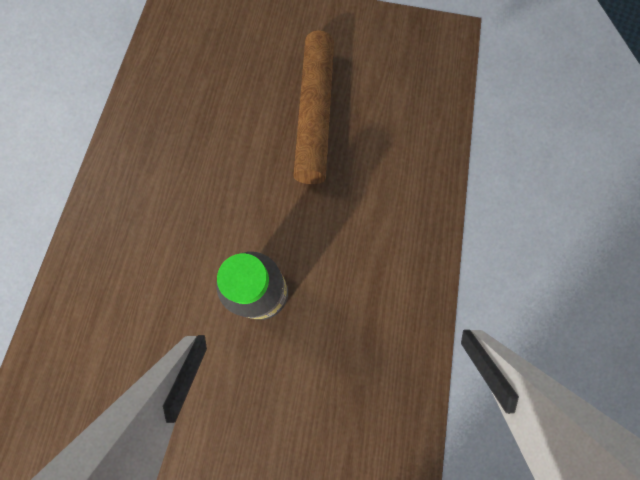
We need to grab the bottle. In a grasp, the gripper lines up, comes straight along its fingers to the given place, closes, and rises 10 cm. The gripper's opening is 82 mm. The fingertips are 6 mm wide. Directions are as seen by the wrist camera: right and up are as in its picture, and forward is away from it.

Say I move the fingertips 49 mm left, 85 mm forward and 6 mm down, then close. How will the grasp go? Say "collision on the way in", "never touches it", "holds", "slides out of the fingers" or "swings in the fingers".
never touches it

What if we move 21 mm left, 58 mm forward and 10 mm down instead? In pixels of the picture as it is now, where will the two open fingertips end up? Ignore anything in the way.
(202, 328) and (371, 324)

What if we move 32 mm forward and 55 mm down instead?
(231, 452) and (430, 446)

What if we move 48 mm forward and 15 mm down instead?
(241, 343) and (420, 339)

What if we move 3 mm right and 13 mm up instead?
(216, 301) and (471, 297)

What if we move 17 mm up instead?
(206, 289) and (461, 284)

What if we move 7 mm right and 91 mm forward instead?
(270, 295) and (410, 293)

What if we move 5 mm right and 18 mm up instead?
(223, 286) and (477, 282)

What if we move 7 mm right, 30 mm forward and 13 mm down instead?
(247, 353) and (448, 348)
